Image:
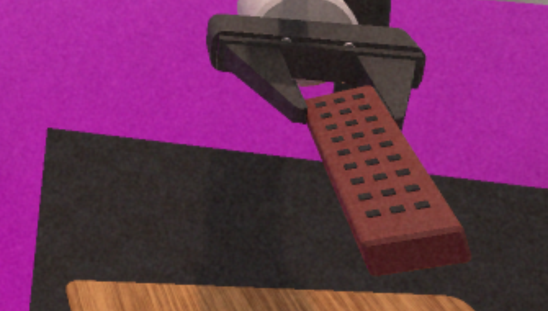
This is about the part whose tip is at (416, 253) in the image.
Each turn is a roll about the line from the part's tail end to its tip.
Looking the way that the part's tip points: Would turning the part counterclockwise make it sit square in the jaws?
yes
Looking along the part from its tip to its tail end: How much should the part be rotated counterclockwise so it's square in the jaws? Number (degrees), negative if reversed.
-21
